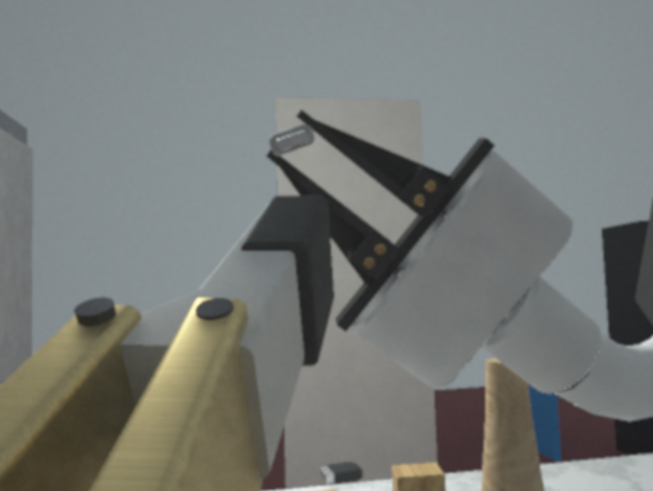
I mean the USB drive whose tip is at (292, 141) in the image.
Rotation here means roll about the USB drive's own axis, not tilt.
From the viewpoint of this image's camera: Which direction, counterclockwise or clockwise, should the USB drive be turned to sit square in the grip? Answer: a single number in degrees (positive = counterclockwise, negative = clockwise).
+31.9
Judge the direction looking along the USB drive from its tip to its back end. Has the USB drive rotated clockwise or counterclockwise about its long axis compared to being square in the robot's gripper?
Clockwise
